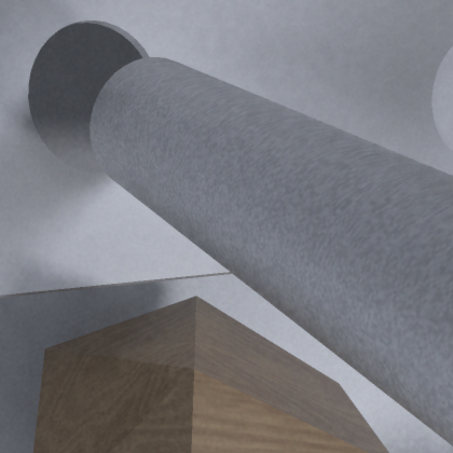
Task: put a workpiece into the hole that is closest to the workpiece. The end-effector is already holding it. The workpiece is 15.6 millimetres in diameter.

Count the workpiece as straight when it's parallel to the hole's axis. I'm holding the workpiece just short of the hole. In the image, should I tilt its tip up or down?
Down

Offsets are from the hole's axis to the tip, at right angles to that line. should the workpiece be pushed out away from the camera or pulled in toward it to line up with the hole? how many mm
pulled in toward the camera, 1.2 mm

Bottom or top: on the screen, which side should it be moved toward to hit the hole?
top

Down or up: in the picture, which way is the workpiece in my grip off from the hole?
down

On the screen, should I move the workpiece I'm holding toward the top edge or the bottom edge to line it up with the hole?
top
